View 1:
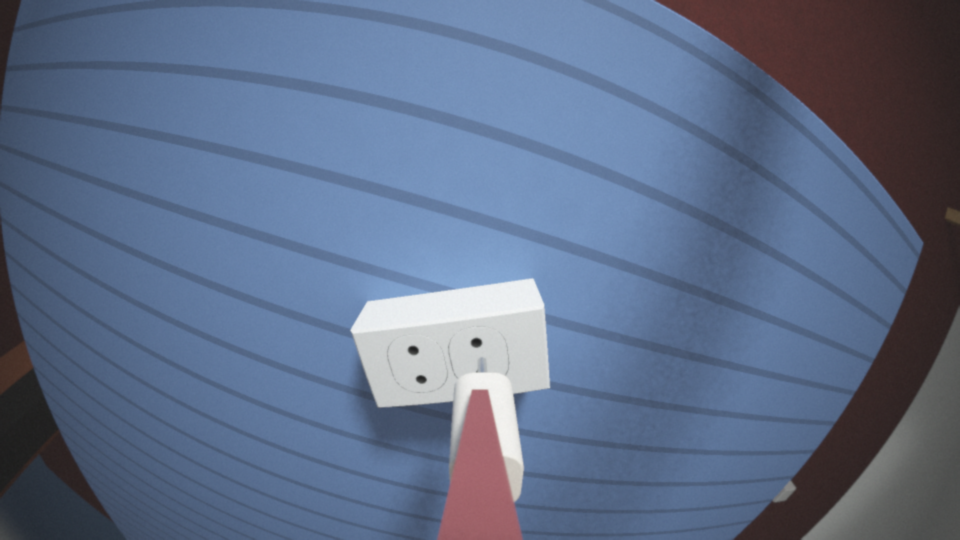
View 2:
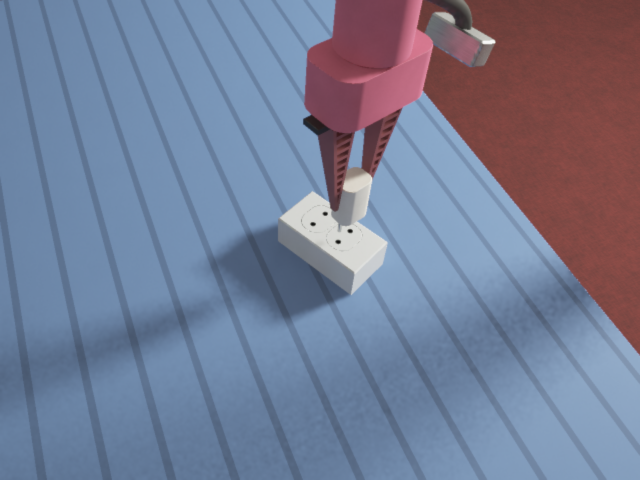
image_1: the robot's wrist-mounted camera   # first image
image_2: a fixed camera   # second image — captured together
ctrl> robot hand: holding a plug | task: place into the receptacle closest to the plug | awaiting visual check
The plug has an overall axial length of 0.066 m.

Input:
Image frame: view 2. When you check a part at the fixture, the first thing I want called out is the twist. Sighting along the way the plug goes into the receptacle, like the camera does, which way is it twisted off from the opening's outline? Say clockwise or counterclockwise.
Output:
clockwise

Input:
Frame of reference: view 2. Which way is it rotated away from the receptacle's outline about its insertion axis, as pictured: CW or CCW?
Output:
CW

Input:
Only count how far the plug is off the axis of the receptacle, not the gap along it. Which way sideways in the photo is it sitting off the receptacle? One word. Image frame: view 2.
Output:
right

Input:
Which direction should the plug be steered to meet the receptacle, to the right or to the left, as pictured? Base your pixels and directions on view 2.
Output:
It should be steered to the left.

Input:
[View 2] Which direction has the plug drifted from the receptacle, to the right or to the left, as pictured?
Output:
It has drifted to the right.
